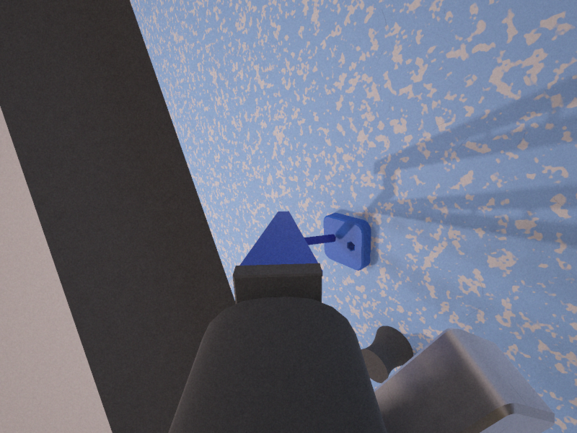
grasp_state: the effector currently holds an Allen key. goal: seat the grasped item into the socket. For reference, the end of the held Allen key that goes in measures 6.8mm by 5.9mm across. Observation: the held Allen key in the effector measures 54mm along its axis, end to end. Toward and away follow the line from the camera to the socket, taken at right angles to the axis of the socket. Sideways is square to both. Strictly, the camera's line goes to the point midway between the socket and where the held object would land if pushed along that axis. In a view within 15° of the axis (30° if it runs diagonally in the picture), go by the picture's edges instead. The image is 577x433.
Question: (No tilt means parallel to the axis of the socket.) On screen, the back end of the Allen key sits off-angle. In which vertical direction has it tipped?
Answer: Up
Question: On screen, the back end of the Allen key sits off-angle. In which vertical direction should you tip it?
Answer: Down
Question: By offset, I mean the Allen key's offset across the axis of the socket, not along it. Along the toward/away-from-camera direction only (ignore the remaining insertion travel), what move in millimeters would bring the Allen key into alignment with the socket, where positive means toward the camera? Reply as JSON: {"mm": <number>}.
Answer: {"mm": 9.4}
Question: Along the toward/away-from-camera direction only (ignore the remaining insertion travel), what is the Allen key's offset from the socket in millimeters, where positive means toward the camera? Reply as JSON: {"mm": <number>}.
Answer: {"mm": -9.4}
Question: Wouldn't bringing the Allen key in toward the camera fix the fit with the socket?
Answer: Yes
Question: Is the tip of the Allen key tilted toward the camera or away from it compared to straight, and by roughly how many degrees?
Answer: Toward the camera, 6°
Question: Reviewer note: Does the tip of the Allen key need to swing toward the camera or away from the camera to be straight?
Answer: The tip needs to swing 6° away from the camera.
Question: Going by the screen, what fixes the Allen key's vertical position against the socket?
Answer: Bring it lower
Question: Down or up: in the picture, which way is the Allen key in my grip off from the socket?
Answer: up
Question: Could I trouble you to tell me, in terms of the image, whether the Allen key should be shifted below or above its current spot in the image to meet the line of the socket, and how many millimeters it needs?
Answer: Below, 11.2 mm
